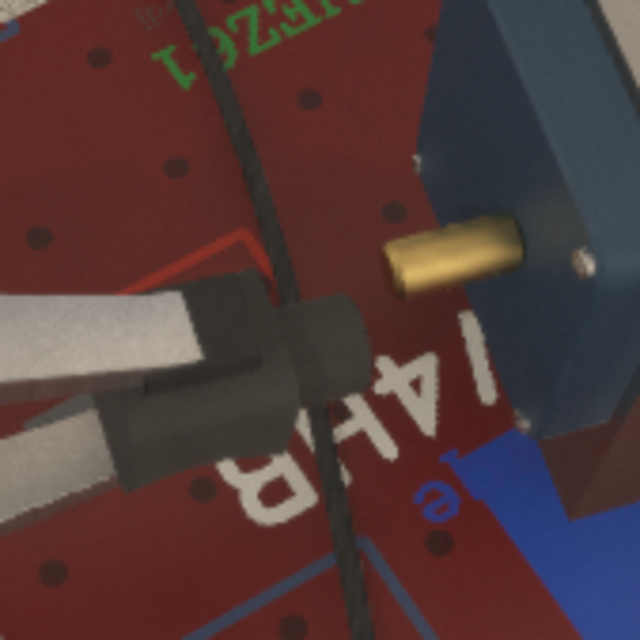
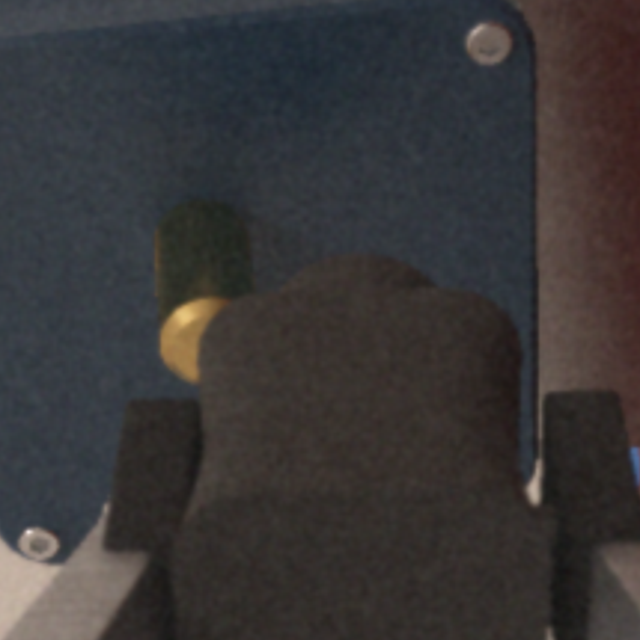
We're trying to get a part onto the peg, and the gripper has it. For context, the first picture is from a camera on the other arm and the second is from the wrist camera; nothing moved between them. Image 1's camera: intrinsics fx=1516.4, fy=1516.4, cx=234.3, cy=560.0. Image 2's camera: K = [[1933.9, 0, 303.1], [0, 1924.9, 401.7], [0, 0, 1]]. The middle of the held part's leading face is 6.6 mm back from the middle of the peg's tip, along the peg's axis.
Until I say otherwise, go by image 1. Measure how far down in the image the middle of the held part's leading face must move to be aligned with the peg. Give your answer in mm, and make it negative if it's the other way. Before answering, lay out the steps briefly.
Leading end at x=353, y=342, peg at x=388, y=273
Gap along the axis ≈ 6.6 mm
Pushed straight on, it lands at x=388, y=333
Its miss has a component of 58.0 px down in the image
Scale that way ≈ 5.72 px/mm
Offset = 58.0 / 5.72 = 10.1 mm
Answer: -10.1
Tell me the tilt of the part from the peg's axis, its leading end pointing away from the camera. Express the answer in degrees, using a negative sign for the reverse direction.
6
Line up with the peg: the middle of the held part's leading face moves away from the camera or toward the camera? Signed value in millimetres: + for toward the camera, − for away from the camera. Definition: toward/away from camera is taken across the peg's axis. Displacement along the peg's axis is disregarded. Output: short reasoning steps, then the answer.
Image 1: leading end at x=353, y=342, peg at x=388, y=273
Image 2: leading end at x=359, y=334, peg at x=212, y=349
Let g be the gap along the axis, d the offset away from image 1's camera, and s the offset downward in image 1
s ≈ 10.1 mm
In image 1 it looks 9.0 mm out along the axis: 0.97 g + 0.24 d = 9.0
In image 2 it looks 14.3 mm across the axis (right is positive): 0.89 d + 0.45 s = 14.3
Solving: g = 6.6 mm, d = 11.0 mm
Answer: 11.0
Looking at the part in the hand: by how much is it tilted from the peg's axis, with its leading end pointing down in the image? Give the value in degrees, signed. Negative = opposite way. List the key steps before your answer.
Leading end at x=353, y=342
30 mm back along its center line: x=194, y=379
If it were straight, that would be at x=193, y=385
The difference has a component of 5.4 px up in the image
At about 5.69 px/mm, that's 5.4 / 5.69 = 0.9 mm
Its back end leans asin(0.9 / 30) = 2° that way, so its leading end points down in the image
Answer: 2
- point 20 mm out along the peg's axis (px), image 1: x=277, y=302
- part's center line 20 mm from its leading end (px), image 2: x=360, y=450
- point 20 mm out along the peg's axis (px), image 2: x=224, y=463
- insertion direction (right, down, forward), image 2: [-0.09, -0.55, 0.83]
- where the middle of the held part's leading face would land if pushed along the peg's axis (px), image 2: x=351, y=299
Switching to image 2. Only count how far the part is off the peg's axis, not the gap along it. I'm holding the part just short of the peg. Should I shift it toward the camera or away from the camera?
I should shift it away from the camera.
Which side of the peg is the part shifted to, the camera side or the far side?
The camera side, 3.1 mm.
